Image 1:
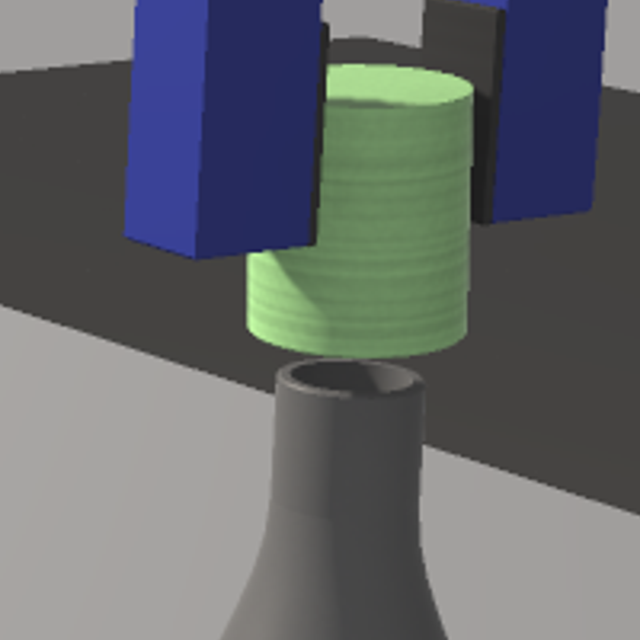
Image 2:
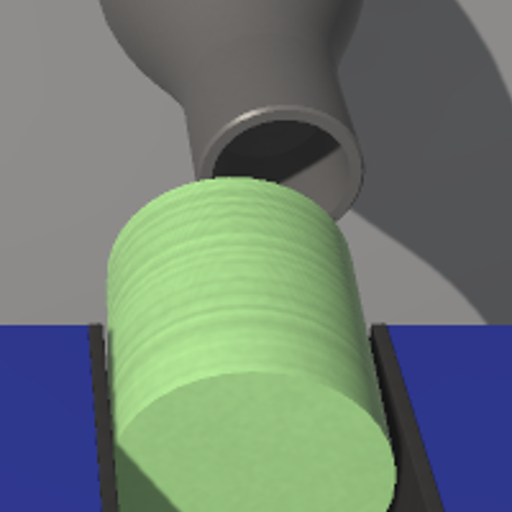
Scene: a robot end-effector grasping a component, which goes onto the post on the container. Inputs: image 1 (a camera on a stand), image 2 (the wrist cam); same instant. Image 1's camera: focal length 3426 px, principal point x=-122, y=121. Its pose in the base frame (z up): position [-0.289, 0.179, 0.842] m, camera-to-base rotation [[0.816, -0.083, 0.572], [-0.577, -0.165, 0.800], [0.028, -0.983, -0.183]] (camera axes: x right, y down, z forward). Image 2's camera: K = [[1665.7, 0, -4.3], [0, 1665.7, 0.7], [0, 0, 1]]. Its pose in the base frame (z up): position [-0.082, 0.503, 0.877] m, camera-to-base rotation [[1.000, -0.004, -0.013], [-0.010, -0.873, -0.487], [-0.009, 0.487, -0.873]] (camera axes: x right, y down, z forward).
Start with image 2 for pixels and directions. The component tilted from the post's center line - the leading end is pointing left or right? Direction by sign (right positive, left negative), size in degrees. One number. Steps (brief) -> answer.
Leading end at x=228, y=275
20 mm back along its center line: x=246, y=442
If it were straight, that would be at x=258, y=443
The difference has a component of 12.1 px left
At about 13.36 px/mm, that's 12.1 / 13.36 = 0.9 mm
Its tail end leans asin(0.9 / 20) = 3° that way, so its leading end points right
Answer: 3

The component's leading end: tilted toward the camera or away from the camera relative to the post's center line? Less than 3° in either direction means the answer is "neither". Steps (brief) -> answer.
If it were straight, the component would be seen about 39° from end-on
It's seen about 39° from end-on
Its tail end leans 39 - 39 = 0°
Answer: neither

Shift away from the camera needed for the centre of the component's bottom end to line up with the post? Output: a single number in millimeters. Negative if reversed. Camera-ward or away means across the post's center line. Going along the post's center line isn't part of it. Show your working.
Image 2: leading end at x=228, y=275, post at x=280, y=177
Image 1: leading end at x=356, y=329, post at x=351, y=376
Let g be the gap along the axis, d the offset away from image 2's camera, and s the offset to the right in image 2
s ≈ -6.1 mm
In image 2 it looks 7.2 mm out along the axis: 0.59 g + 0.81 d + 0.03 s = 7.2
In image 1 it looks 4.6 mm out along the axis: 0.97 g - 0.14 d + 0.21 s = 4.6
Solving: g = 6.7 mm, d = 4.3 mm
Answer: -4.3
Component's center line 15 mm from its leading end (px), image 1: x=359, y=177
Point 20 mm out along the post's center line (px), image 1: x=362, y=178
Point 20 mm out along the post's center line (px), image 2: x=316, y=328
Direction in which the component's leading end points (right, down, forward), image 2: [0.06, -0.49, 0.87]
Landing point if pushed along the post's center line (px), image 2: x=220, y=228
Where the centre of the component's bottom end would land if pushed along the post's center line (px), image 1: x=353, y=396

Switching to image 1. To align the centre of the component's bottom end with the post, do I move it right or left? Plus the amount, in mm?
0.3 mm left
